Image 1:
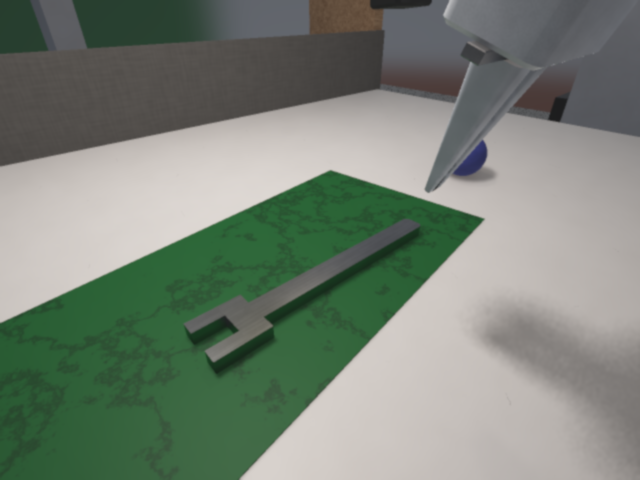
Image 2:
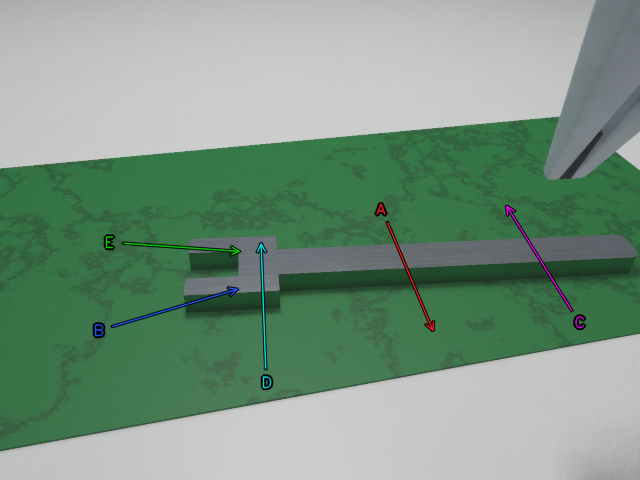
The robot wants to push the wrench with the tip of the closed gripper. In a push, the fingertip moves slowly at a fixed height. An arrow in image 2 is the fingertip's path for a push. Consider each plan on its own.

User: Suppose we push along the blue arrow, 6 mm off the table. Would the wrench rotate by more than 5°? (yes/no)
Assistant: no

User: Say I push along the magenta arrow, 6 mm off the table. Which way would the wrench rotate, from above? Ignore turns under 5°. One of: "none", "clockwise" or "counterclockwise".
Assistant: counterclockwise
